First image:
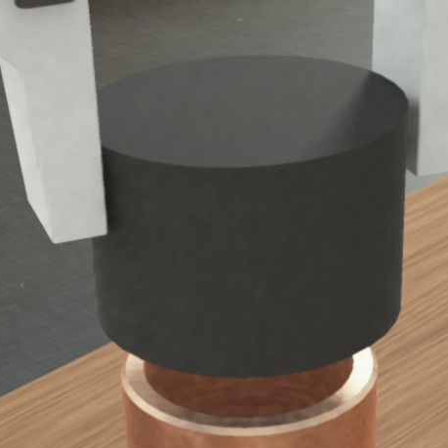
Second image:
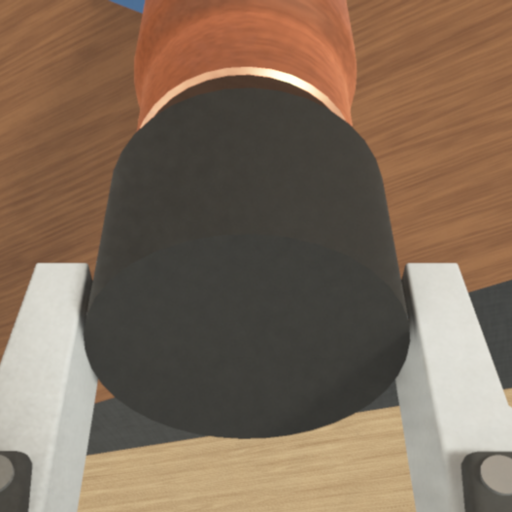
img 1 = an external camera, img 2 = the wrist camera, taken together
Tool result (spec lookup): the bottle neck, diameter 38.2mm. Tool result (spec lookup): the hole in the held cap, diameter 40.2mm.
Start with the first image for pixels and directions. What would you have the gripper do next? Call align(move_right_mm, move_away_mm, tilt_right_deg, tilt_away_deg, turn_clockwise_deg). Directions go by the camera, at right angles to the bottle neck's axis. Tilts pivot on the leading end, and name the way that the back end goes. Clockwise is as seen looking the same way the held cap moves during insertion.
align(-0.2, -0.3, 0, 0, 0)
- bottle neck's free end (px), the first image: (248, 361)
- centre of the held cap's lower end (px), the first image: (247, 301)
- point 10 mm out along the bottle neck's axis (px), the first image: (246, 301)
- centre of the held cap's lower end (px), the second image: (246, 211)
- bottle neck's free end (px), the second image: (244, 174)
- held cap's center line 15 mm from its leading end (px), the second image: (246, 277)
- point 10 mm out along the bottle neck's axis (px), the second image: (244, 213)
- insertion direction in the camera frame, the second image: [0.00, -0.79, 0.61]
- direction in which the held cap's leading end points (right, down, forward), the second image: [0.00, -0.79, 0.61]
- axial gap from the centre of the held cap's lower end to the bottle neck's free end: 9.8 mm
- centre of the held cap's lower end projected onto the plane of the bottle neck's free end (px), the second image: (246, 173)
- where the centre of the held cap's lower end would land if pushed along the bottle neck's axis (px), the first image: (249, 360)
